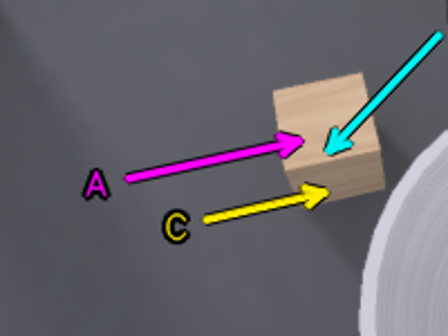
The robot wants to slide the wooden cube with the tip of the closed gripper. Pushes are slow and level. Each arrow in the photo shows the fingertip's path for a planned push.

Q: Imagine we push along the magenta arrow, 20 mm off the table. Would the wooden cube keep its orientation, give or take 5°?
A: Yes

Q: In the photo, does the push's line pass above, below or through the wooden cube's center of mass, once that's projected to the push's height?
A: Through it

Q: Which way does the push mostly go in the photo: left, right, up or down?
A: right
